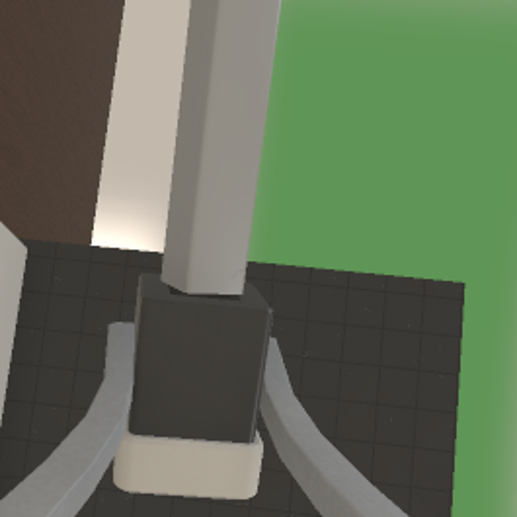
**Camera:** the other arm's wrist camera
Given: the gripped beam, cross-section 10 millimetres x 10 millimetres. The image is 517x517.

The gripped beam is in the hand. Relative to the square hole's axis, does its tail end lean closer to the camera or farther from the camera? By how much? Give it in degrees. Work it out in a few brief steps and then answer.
If it were straight, the gripped beam would be seen about 78° from end-on
It's seen about 80° from end-on
Its tail end leans 80 - 78 = 2° farther from the camera, so its tip points closer to the camera
=> farther, 2°
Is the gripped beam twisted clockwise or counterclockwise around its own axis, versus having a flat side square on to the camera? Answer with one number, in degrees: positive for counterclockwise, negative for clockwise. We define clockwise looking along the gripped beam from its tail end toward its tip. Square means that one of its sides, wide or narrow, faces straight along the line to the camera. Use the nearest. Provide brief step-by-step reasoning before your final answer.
Across its tip, its midline runs from [172, 286] to [228, 288]
Square to the camera, that would run from [169, 283] to [232, 291]
So it's rolled about 28° counterclockwise
=> 28
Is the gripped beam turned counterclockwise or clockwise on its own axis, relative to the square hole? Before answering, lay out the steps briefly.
Across its tip, its midline runs from [172, 286] to [228, 288]
Matched to the square hole, that would run from [169, 284] to [232, 290]
So it's rolled about 21° counterclockwise
=> counterclockwise
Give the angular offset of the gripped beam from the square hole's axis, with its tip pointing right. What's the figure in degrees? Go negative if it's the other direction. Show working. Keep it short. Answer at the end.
Tip at [201, 287]
30 mm back along its center line: [224, 87]
If it were straight, that would be at [225, 87]
The difference has a component of 0.4 px left
At about 6.82 px/mm, that's 0.4 / 6.82 = 0.1 mm
Its tail end leans asin(0.1 / 30) = 0° that way
=> 0
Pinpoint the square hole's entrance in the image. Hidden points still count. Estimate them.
[202, 289]
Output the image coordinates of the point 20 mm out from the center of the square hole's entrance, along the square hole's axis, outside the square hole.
[218, 159]
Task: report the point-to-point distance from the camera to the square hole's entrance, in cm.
11.5 cm
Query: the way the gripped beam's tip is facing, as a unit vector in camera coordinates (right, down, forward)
[-0.11, 0.97, 0.22]
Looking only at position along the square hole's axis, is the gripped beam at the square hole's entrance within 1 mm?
yes
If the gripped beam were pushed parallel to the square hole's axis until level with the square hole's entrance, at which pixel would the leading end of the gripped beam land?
[200, 289]
